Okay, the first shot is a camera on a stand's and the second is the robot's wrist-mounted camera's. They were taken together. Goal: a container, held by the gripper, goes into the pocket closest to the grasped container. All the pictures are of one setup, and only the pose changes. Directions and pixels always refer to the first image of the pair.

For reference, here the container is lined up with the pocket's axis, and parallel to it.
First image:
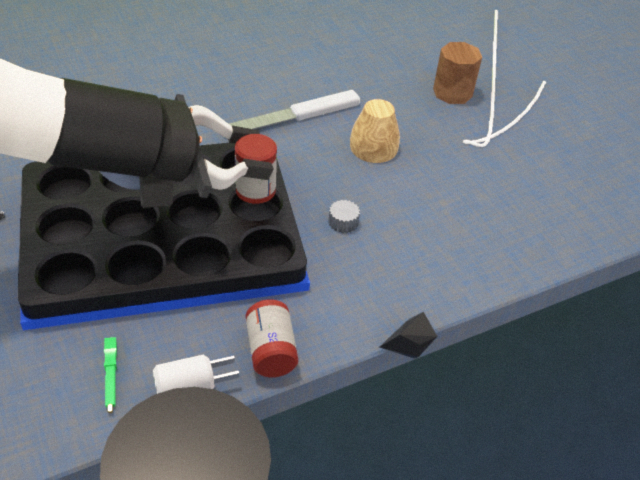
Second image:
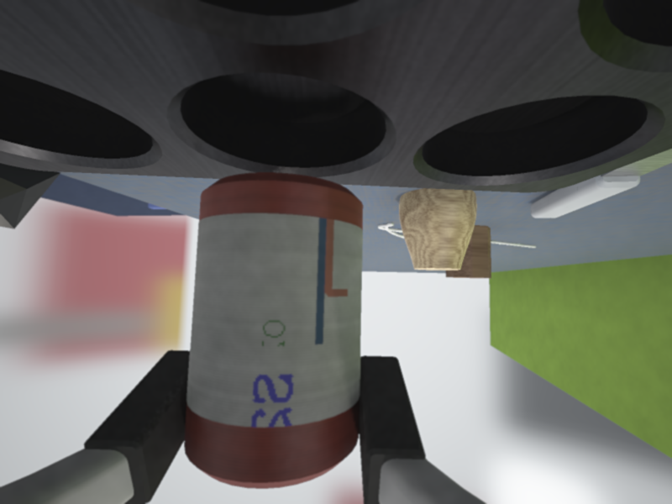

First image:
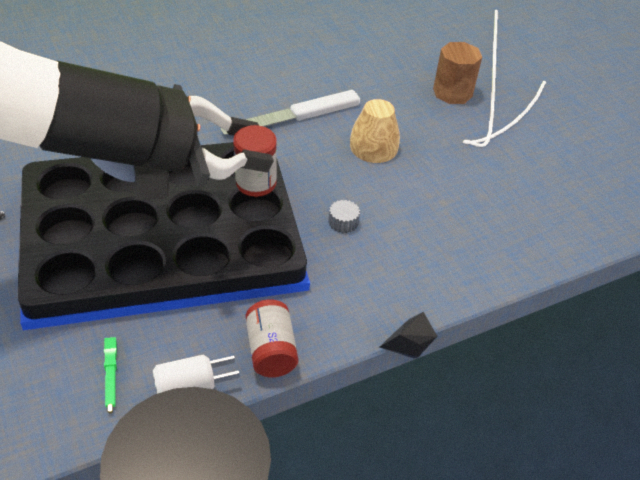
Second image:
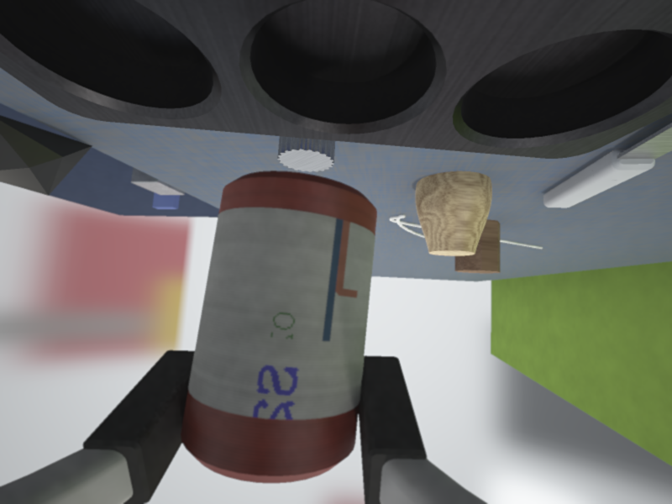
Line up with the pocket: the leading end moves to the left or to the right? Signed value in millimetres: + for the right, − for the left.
-0.3
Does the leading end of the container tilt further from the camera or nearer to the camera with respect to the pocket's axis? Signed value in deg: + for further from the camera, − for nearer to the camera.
4
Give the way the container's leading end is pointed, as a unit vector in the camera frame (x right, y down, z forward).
[-0.04, 0.64, 0.77]
